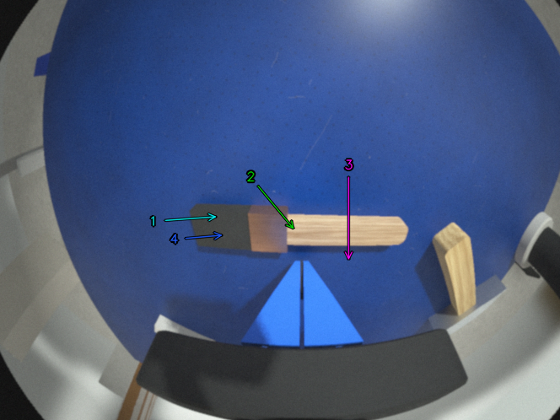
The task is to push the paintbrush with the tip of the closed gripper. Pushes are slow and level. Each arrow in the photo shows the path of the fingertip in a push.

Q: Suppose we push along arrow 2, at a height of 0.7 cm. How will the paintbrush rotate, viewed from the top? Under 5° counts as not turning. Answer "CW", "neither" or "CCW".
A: neither
